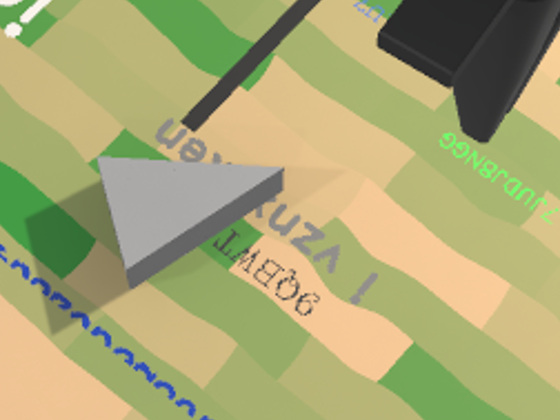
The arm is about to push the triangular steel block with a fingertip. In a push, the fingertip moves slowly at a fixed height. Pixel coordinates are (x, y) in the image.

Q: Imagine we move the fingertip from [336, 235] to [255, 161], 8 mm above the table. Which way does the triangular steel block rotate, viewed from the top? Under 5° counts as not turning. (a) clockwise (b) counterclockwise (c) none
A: b
